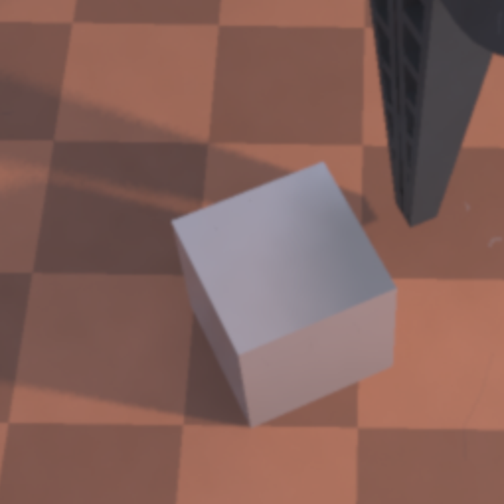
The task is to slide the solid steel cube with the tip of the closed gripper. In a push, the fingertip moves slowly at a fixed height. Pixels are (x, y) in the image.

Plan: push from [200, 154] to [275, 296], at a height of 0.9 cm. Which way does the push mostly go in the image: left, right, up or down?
down

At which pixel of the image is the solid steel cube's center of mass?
[286, 296]

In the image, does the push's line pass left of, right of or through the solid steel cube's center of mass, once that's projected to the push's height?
Through it

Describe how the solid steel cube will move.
It slides along with almost no turn.
